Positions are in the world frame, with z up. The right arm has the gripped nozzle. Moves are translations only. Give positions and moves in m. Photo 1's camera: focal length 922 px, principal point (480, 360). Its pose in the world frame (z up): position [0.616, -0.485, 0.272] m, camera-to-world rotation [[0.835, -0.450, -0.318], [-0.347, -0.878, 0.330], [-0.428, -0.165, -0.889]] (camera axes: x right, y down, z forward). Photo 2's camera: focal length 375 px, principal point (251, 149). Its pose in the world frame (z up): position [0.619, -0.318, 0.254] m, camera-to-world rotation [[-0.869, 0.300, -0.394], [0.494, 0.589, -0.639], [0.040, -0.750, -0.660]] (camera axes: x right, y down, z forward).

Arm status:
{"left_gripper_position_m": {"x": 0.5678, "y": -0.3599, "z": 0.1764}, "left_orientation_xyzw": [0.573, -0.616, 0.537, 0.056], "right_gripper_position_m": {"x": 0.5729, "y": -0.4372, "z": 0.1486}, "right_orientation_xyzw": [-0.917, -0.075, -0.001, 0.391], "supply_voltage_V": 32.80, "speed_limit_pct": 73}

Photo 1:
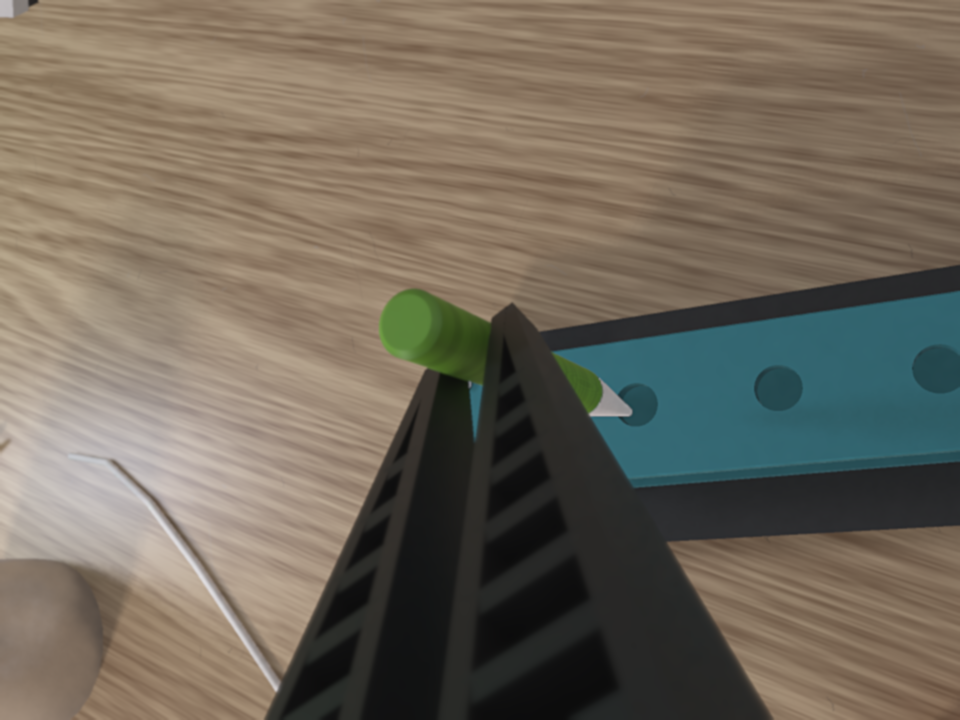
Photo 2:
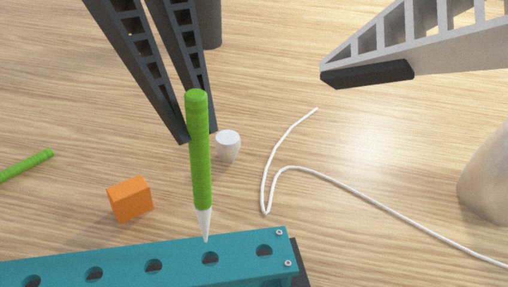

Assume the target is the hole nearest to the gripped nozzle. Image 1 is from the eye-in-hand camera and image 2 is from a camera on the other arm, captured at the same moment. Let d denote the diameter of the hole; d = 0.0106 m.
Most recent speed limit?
73%
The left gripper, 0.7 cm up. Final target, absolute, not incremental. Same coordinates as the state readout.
{"x": 0.5678, "y": -0.3599, "z": 0.1834}
